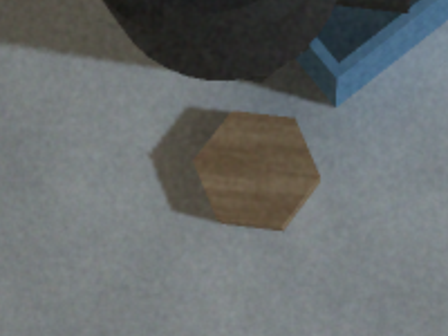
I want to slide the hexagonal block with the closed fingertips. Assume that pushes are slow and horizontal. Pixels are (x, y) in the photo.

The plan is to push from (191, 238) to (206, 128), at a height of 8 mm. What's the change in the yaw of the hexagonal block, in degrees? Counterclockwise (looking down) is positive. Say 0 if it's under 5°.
-24
